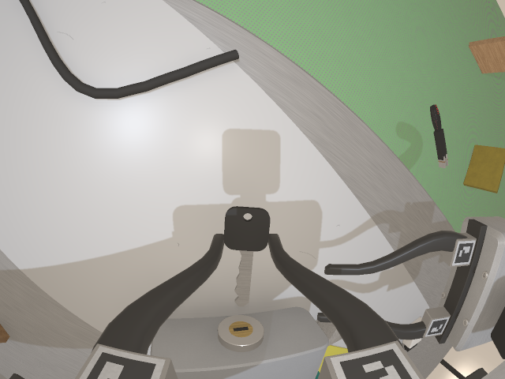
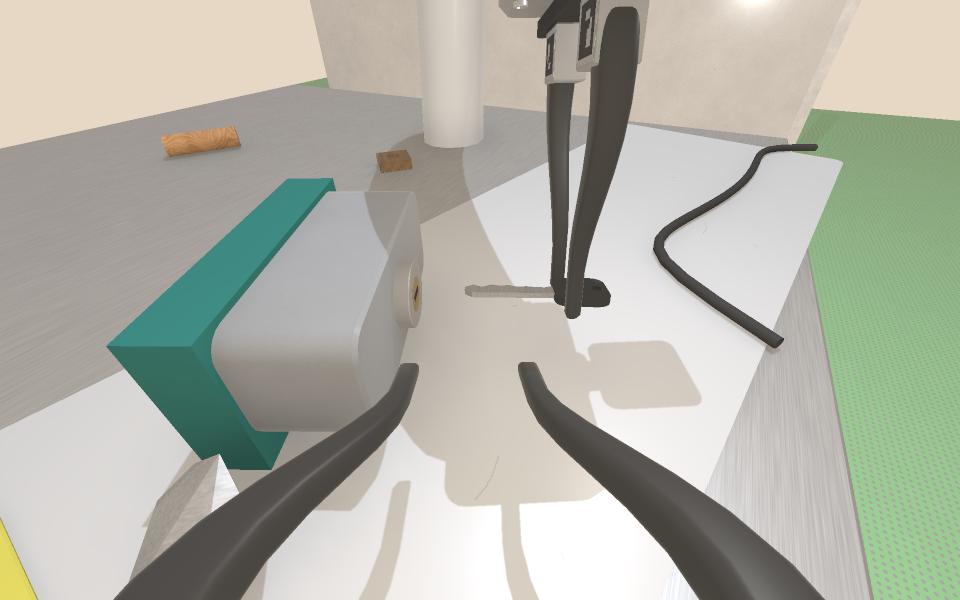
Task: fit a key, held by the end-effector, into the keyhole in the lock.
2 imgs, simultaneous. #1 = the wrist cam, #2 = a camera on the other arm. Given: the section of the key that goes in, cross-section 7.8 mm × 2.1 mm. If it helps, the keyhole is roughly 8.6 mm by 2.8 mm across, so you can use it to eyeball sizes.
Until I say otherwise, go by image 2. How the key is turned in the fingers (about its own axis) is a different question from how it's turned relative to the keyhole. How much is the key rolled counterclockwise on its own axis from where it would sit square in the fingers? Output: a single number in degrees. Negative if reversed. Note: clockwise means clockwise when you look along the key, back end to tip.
0

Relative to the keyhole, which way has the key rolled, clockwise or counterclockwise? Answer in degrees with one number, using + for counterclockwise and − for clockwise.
-14

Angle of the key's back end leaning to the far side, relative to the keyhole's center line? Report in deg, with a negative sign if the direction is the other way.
-1

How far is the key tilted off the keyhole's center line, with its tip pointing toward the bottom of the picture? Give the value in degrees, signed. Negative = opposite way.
-1
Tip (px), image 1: (240, 305)
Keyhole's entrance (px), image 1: (240, 329)
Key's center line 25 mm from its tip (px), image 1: (244, 265)
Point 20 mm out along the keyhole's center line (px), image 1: (242, 302)
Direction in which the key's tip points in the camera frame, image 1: [-0.08, 0.98, 0.18]
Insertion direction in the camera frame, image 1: [-0.06, 0.98, 0.18]
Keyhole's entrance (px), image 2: (416, 293)
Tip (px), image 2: (465, 290)
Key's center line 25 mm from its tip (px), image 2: (530, 291)
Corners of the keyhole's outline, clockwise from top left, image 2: (417, 284), (418, 289), (414, 303), (413, 297)
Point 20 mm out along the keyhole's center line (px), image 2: (467, 293)
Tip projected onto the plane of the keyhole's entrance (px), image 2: (416, 290)
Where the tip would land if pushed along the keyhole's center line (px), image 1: (239, 330)

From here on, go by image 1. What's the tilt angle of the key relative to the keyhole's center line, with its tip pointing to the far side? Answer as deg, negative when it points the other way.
0

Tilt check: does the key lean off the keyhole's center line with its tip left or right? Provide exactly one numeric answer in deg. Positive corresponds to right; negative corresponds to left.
-1

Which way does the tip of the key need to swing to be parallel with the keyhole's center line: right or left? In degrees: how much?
1° right
